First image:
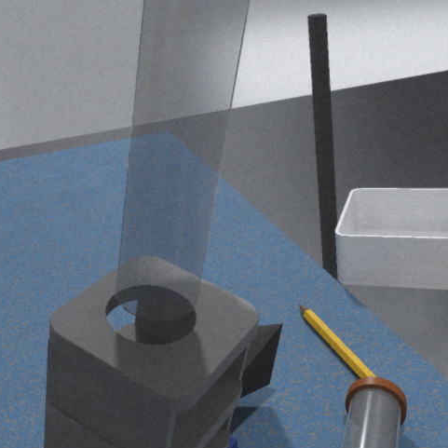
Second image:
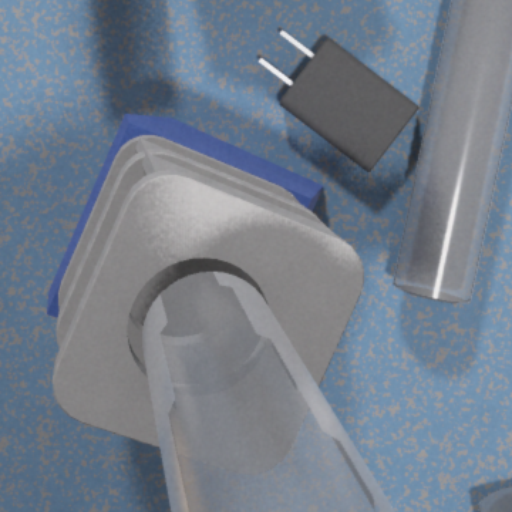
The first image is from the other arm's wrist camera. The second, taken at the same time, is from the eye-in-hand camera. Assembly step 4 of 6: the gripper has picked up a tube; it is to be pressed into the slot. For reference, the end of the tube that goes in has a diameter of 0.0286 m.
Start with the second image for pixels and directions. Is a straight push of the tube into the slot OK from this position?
Yes. It's lined up and straight, so slide it straight in.
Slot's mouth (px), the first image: (151, 313)
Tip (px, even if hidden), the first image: (156, 296)
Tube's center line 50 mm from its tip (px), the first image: (173, 169)
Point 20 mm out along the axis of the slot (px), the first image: (157, 267)
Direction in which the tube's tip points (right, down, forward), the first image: [-0.15, 0.86, 0.49]
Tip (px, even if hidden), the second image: (208, 334)
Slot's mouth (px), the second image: (200, 327)
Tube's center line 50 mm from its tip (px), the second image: (243, 428)
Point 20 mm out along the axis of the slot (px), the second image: (211, 357)
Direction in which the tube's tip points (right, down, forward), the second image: [-0.22, -0.16, 0.96]
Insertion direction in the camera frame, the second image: [-0.23, -0.16, 0.96]
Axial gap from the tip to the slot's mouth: 7.1 mm
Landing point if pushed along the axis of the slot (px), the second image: (204, 324)
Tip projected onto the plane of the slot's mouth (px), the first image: (154, 312)
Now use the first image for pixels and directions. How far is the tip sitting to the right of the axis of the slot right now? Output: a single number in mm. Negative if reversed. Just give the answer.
1.0
